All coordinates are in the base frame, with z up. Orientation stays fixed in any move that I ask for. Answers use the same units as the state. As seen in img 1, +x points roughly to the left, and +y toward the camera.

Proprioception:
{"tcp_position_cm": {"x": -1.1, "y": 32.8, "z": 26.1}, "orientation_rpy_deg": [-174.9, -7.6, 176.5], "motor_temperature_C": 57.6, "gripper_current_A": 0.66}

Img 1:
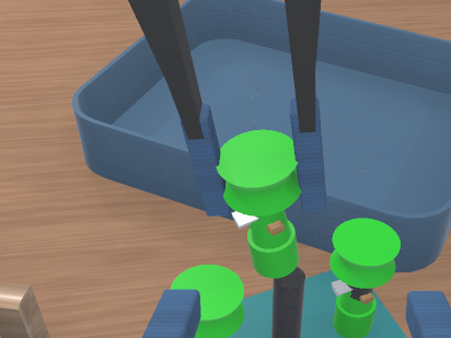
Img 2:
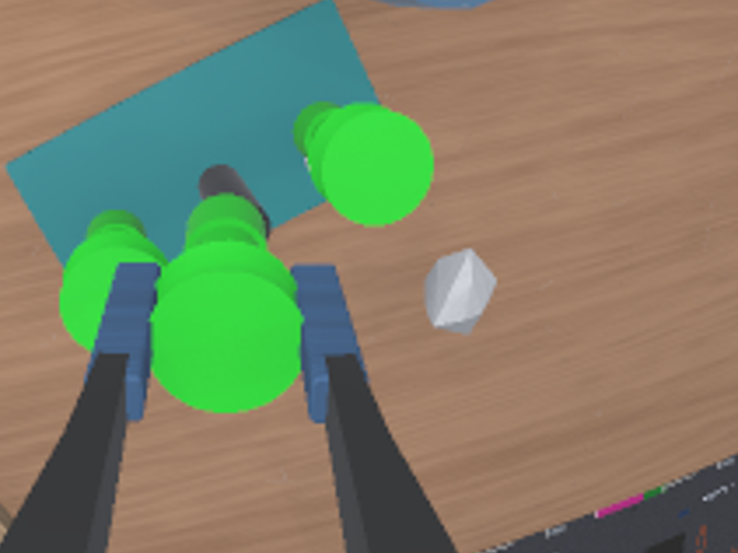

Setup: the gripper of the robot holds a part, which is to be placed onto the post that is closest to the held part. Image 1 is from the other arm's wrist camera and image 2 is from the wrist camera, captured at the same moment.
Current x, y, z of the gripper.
{"x": -1.1, "y": 32.8, "z": 26.1}
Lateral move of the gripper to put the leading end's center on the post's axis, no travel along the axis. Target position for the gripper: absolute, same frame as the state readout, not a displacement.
{"x": -1.6, "y": 33.0, "z": 26.1}
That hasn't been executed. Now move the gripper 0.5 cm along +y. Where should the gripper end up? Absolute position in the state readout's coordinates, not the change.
{"x": -1.1, "y": 33.3, "z": 26.1}
